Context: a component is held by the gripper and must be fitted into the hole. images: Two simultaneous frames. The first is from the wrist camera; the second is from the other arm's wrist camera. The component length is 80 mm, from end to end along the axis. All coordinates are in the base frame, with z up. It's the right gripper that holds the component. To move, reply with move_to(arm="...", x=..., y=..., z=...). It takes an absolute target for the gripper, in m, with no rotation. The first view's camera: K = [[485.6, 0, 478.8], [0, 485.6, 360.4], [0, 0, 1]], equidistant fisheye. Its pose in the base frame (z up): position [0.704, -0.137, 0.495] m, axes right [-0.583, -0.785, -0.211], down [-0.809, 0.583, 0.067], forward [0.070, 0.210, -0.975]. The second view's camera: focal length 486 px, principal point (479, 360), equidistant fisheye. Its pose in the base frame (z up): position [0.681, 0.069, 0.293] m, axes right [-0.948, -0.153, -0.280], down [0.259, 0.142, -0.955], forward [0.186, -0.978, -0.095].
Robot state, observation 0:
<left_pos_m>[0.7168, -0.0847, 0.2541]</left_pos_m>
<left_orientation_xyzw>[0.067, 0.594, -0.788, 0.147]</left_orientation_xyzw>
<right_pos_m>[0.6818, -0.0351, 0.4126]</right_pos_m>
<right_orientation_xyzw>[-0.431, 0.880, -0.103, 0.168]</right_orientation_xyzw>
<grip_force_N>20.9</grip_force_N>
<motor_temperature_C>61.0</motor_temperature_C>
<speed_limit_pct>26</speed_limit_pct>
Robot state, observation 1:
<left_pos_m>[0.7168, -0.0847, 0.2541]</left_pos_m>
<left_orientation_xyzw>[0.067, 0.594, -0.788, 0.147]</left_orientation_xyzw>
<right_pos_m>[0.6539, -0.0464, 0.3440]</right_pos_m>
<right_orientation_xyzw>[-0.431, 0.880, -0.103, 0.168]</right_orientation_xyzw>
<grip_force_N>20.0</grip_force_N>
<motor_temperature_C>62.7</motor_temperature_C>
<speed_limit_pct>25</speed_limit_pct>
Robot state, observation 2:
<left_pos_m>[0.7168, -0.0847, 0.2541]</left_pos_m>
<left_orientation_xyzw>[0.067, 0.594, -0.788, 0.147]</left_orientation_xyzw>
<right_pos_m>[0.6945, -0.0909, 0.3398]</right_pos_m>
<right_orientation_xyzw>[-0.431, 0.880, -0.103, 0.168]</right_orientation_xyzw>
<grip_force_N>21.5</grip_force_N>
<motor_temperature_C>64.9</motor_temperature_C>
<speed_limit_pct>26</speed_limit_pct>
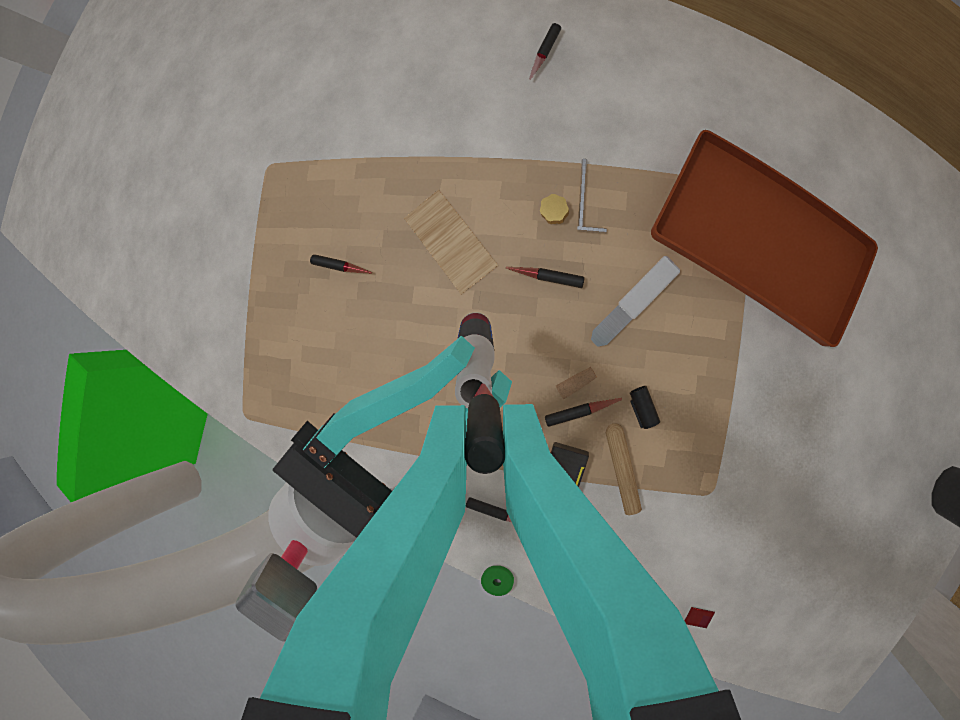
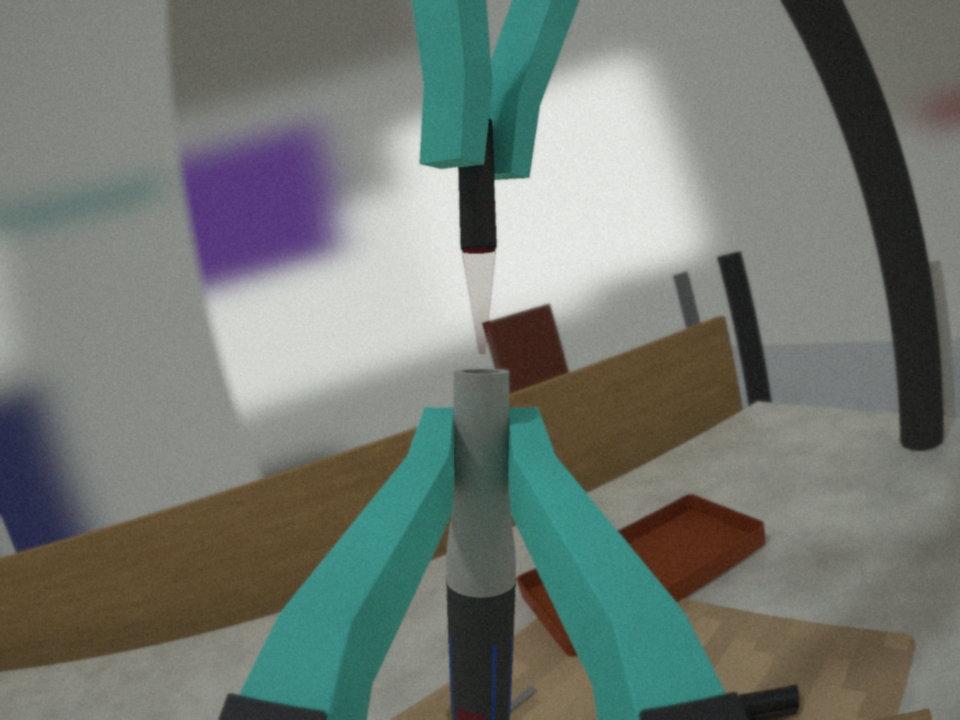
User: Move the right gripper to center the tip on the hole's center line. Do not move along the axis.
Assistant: move_to(arm="right", x=0.6938, y=-0.0845, z=0.3400)
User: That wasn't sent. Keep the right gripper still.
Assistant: move_to(arm="right", x=0.6945, y=-0.0909, z=0.3398)
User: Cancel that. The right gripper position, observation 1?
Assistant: [0.6539, -0.0464, 0.3440]
